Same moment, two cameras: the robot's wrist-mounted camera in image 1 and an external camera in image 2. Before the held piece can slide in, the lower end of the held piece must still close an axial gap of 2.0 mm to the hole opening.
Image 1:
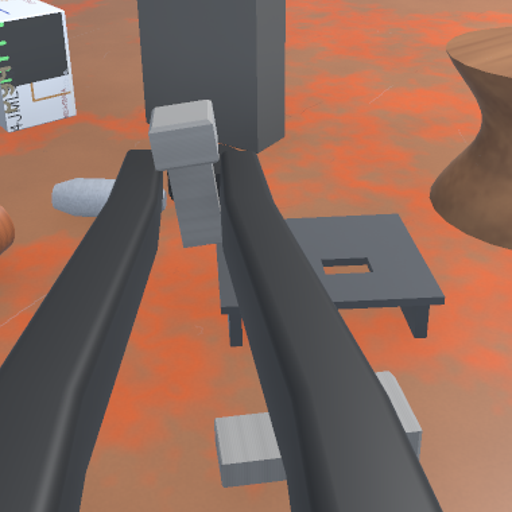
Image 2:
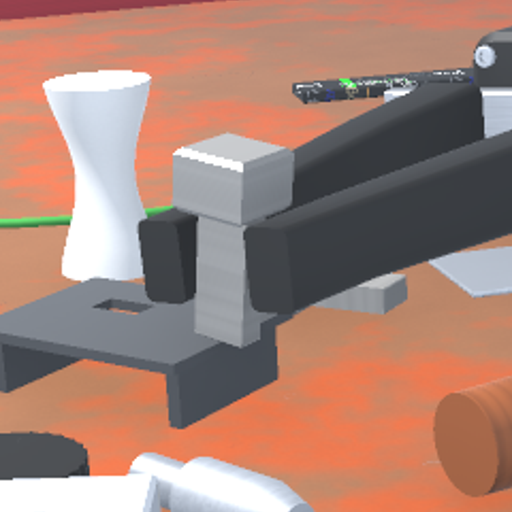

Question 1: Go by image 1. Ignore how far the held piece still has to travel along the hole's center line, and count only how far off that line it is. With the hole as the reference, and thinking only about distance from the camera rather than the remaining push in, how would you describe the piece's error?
Further from the camera than the target

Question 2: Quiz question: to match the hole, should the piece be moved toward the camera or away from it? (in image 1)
Toward it

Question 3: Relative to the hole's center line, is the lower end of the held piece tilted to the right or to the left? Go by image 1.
Right

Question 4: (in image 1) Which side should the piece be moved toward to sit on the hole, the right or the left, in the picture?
right

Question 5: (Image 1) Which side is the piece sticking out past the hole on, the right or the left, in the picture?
left
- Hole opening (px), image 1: (346, 265)
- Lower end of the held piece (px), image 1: (204, 239)
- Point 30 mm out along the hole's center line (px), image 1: (351, 156)
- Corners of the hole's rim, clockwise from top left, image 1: (320, 259), (367, 257), (373, 272), (325, 274)
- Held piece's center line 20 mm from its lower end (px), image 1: (191, 172)
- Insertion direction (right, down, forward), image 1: [0.04, 0.93, 0.37]
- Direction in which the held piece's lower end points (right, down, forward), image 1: [0.16, 0.91, 0.37]
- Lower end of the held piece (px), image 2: (227, 337)
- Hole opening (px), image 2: (123, 306)
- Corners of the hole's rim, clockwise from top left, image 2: (90, 306), (111, 298), (155, 305), (135, 314)
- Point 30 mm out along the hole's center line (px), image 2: (110, 160)
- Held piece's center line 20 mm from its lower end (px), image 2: (230, 235)
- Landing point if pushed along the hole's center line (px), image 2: (227, 347)
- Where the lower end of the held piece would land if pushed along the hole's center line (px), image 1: (204, 246)

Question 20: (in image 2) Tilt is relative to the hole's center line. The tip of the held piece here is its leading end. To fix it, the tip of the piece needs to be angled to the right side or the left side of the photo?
It needs to be angled to the right side.

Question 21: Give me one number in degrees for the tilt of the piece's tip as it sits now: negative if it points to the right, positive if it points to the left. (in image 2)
+5°

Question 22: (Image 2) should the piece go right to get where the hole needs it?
no

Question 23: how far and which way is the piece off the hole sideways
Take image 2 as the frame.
19.6 mm right
